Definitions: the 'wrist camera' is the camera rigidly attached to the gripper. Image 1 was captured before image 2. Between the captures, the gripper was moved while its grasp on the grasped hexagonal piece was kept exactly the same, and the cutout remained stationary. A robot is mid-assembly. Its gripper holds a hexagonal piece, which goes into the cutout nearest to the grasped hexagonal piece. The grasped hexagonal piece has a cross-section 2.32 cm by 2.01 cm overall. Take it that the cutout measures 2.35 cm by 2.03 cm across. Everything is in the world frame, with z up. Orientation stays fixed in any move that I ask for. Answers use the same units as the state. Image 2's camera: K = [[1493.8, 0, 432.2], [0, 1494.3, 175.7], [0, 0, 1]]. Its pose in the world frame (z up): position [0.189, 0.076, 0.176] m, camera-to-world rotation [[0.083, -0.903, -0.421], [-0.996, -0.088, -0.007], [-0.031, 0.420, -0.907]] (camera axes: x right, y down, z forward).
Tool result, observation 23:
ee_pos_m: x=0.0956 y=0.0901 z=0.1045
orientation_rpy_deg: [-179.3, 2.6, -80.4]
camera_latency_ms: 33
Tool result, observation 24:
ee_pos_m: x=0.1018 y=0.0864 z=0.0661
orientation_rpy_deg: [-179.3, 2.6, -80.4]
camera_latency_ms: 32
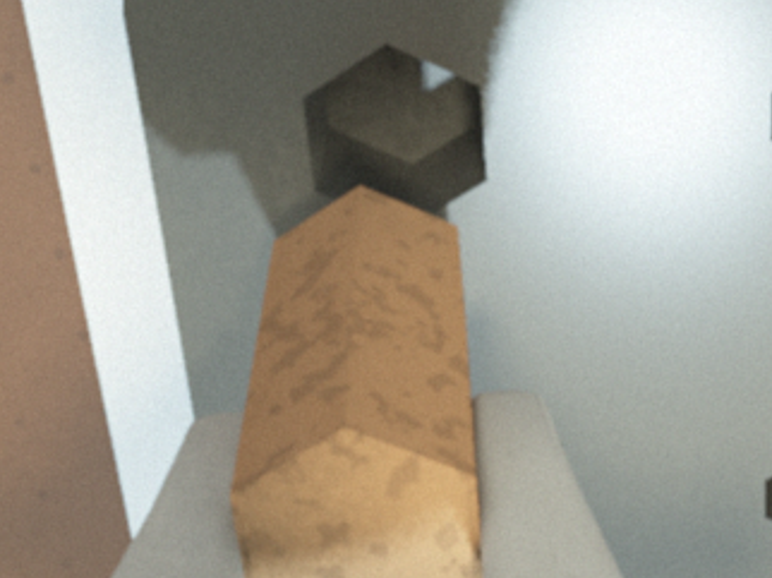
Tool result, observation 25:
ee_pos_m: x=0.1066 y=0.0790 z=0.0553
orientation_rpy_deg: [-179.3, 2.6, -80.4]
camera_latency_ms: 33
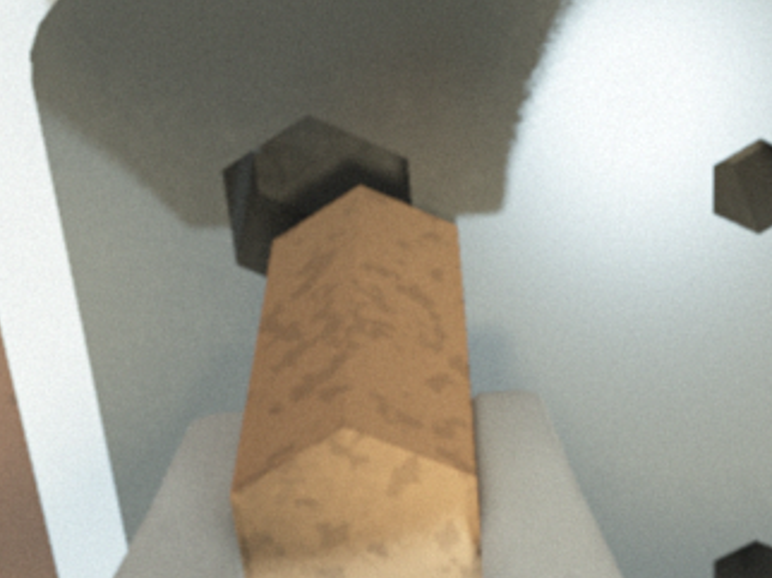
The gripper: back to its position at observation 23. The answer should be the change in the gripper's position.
x=-0.0110 y=0.0111 z=0.0492

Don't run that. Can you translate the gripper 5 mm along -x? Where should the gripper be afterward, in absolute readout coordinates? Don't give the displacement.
x=0.1016 y=0.0790 z=0.0553

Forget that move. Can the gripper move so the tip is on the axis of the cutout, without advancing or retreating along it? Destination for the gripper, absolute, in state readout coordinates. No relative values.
x=0.1131 y=0.0851 z=0.0553
